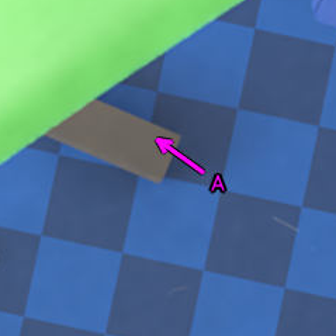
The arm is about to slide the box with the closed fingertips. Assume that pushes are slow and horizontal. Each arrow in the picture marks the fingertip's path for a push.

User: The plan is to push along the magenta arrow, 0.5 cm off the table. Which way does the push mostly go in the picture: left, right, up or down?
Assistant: left

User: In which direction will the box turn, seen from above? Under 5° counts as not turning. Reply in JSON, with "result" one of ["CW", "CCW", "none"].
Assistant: {"result": "CCW"}
